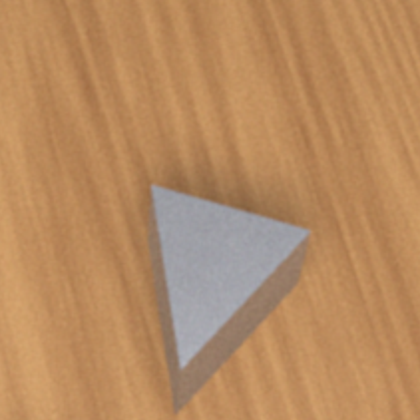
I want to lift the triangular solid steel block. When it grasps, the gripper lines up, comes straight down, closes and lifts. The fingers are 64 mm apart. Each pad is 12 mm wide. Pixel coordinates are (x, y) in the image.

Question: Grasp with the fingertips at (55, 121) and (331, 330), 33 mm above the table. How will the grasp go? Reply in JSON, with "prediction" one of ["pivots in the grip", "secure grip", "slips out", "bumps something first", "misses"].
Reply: {"prediction": "misses"}
